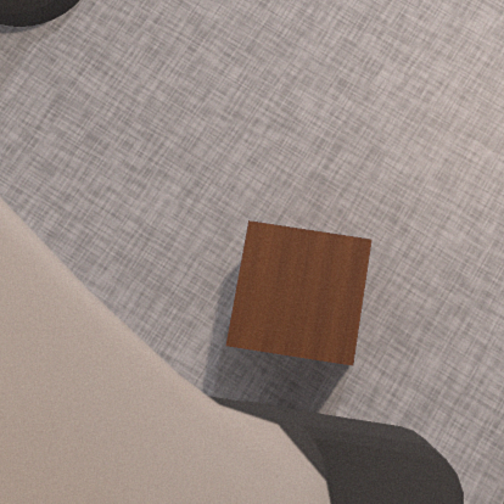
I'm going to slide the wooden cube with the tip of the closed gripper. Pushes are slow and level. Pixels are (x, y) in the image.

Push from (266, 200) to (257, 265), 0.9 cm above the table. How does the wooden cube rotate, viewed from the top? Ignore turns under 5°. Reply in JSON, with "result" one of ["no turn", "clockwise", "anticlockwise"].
{"result": "anticlockwise"}

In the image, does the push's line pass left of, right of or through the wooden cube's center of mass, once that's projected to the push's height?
Left of it

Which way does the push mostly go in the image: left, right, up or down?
down
